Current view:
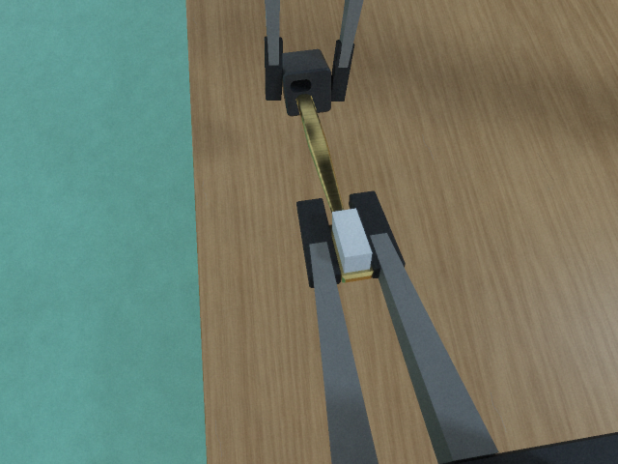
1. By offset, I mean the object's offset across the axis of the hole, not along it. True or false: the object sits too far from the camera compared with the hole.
True
